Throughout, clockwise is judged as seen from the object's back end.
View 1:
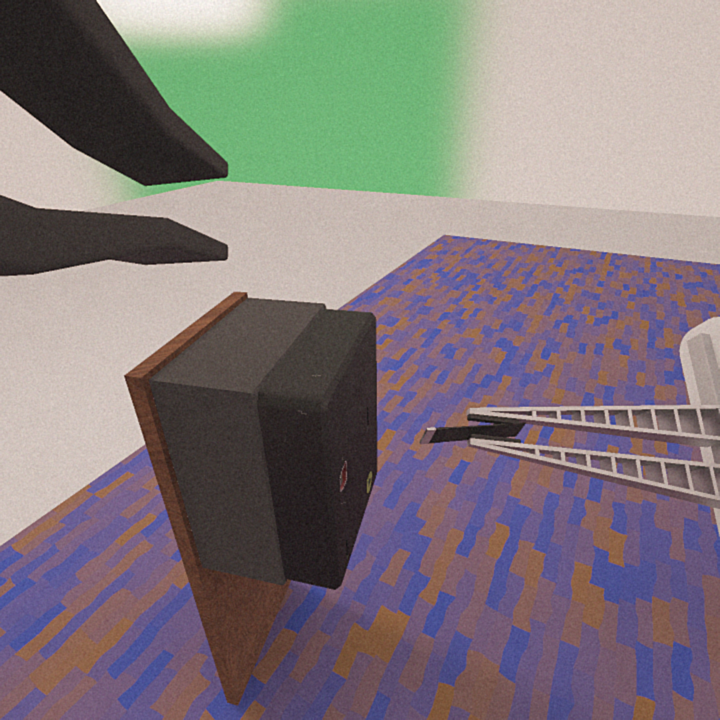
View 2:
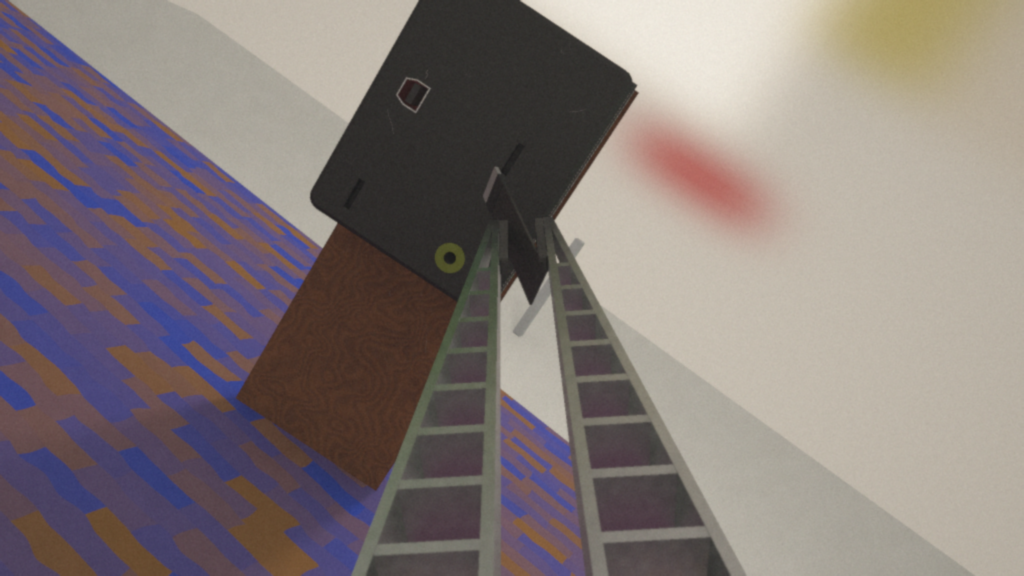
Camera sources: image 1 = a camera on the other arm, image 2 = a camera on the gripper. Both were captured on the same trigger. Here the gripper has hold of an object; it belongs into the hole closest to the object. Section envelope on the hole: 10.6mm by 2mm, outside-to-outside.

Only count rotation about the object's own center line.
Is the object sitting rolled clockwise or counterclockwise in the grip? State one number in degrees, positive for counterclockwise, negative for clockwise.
-25

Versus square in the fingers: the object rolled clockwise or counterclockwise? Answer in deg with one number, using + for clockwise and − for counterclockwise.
25
